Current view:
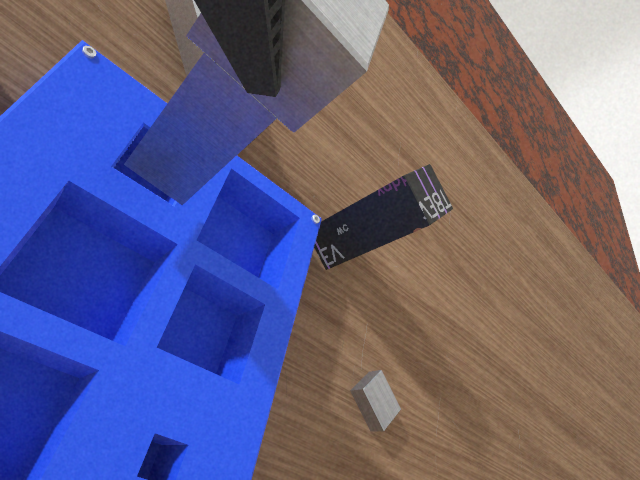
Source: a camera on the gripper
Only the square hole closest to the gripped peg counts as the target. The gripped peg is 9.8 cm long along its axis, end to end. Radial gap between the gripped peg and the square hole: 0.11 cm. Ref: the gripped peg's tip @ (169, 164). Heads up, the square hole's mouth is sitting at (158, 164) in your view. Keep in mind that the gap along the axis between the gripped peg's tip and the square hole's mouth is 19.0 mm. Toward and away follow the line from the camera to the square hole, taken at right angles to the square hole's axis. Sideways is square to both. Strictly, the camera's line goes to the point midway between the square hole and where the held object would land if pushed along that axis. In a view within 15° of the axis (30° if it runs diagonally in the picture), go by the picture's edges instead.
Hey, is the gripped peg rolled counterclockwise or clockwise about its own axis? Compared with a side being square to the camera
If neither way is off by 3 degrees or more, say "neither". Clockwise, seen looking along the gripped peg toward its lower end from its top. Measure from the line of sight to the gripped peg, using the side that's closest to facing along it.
counterclockwise
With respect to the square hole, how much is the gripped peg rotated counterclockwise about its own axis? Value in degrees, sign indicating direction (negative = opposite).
-3.2
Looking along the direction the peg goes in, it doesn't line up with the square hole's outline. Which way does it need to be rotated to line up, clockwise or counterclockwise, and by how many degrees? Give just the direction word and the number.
counterclockwise 3.2
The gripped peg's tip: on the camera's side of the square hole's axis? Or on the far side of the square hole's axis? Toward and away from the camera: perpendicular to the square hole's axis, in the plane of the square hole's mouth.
camera's side
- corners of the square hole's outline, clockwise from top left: (144, 125), (196, 161), (173, 204), (113, 166)
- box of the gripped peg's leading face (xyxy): [123, 124, 208, 205]
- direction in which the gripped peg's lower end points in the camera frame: [-0.65, 0.34, 0.68]
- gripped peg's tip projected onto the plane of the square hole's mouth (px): (151, 184)
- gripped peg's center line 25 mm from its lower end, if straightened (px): (197, 132)
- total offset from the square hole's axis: 0.0114 m
